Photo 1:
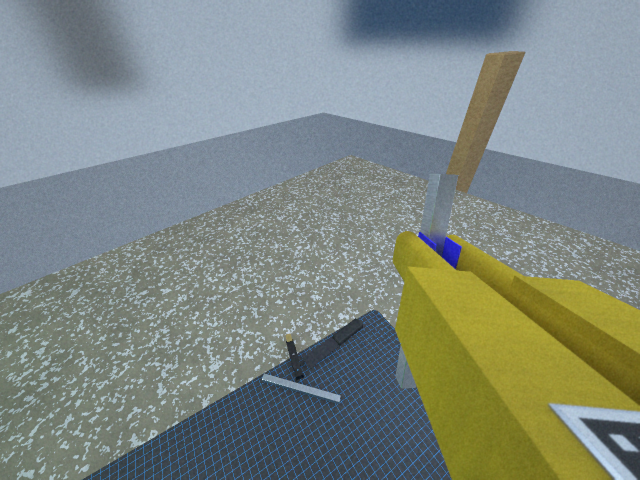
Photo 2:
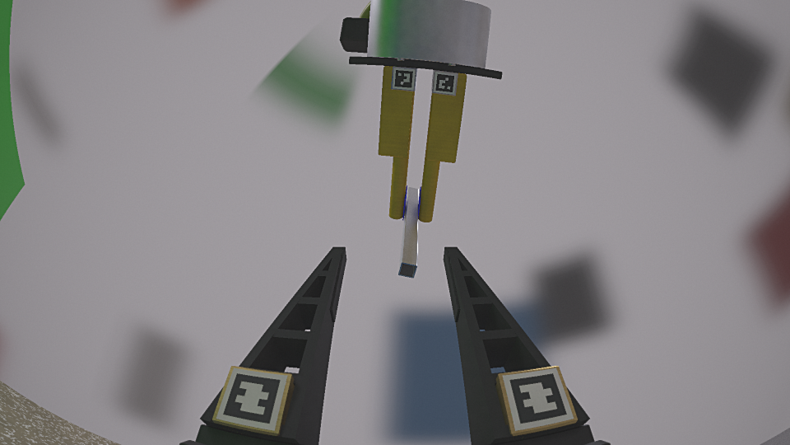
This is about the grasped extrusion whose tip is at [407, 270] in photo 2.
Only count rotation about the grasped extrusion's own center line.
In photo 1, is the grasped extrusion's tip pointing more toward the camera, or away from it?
away
